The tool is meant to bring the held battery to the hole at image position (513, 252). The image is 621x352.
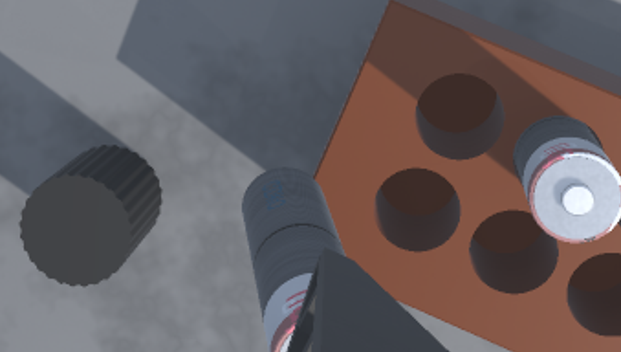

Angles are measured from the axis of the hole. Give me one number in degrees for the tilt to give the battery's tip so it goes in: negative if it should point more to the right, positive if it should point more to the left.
-14°

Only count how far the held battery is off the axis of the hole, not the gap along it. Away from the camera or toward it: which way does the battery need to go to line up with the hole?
away

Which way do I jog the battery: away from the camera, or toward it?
away

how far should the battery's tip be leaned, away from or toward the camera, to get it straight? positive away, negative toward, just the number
+8°

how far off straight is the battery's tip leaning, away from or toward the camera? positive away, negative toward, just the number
-8°

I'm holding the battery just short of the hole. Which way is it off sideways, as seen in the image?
Left.
